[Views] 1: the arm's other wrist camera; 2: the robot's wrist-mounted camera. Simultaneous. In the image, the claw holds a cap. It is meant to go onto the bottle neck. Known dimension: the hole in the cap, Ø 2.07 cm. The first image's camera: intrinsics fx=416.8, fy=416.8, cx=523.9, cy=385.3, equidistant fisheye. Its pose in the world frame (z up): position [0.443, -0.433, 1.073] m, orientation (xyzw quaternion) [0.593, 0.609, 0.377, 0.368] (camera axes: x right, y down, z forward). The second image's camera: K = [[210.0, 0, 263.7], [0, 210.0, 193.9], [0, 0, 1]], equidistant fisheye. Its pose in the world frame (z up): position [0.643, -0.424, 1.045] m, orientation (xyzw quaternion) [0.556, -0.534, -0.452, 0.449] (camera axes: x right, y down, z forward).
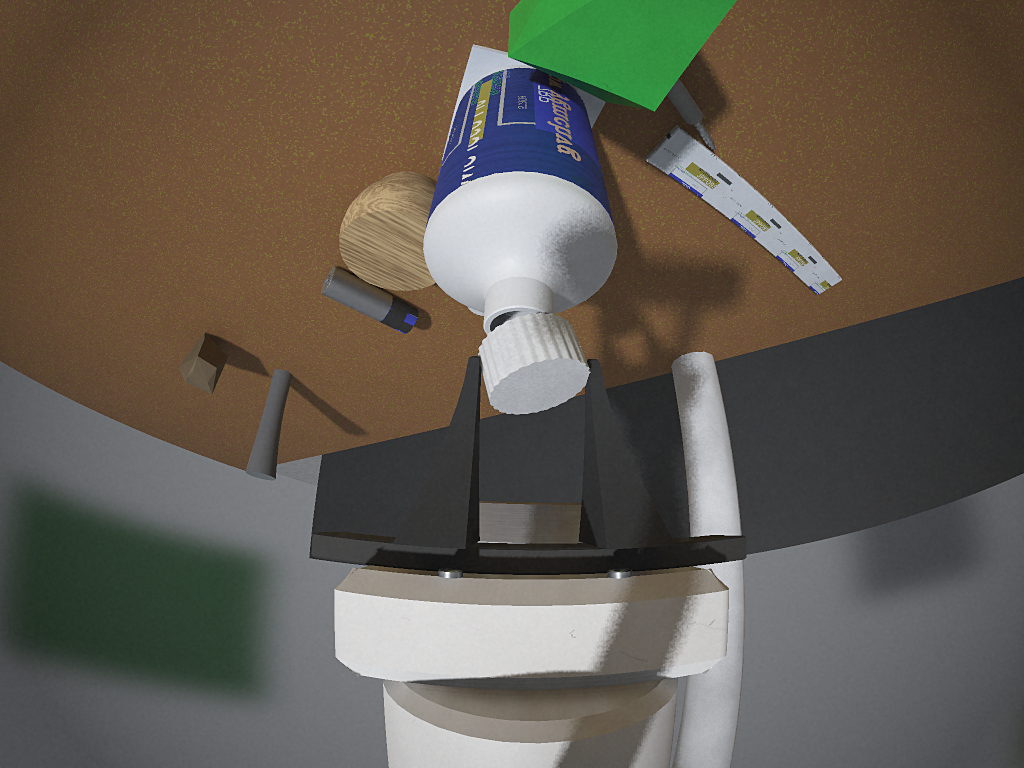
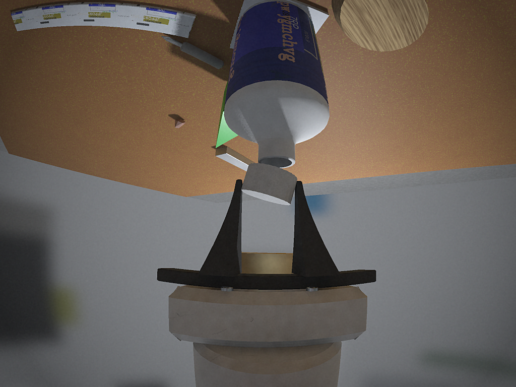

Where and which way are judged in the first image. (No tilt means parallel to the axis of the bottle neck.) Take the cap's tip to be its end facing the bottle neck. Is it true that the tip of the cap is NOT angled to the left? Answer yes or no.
no
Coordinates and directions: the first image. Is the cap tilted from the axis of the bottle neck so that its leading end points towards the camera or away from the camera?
away
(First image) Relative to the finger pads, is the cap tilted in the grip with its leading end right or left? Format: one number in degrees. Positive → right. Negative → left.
-15
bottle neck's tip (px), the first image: [519, 328]
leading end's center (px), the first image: [526, 345]
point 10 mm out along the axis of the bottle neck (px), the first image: [519, 360]
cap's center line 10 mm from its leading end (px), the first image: [536, 376]
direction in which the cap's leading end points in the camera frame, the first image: [-0.26, -0.84, 0.47]
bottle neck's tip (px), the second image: [276, 162]
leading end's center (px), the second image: [272, 172]
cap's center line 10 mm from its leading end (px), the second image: [267, 190]
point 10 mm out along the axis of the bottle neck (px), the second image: [276, 181]
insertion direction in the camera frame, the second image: [0.02, -0.98, 0.19]
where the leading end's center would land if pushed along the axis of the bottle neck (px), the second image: [272, 162]
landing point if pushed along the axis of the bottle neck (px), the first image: [526, 328]
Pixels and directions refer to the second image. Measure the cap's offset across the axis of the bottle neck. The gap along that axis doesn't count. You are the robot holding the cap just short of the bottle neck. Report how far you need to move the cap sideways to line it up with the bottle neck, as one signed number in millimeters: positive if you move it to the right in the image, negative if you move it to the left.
+1.9 mm
